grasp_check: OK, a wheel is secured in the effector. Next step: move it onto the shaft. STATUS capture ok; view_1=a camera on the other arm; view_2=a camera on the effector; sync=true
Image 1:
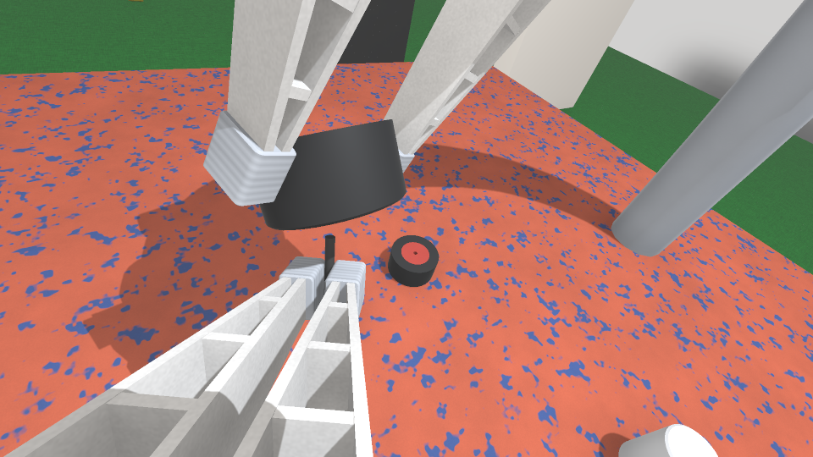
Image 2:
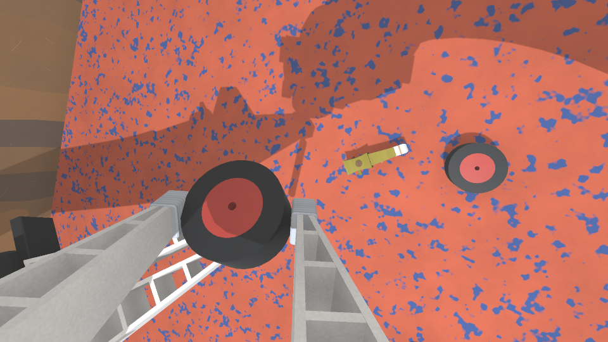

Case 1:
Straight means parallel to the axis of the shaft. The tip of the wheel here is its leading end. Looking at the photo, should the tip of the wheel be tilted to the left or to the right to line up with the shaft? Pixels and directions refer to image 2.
To the left.
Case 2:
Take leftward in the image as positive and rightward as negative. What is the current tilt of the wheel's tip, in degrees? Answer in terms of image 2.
-6°
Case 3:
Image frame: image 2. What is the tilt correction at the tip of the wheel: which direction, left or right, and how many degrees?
Left, 6°
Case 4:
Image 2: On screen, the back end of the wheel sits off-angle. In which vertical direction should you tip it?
Down
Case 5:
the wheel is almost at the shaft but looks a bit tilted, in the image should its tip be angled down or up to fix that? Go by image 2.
its tip should be angled up.
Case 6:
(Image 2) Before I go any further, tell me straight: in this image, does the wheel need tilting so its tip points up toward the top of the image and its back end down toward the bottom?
Yes
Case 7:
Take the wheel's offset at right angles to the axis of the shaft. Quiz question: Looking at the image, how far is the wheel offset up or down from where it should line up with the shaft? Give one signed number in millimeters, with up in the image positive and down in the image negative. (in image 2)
-3 mm
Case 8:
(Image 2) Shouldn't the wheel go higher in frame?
Yes
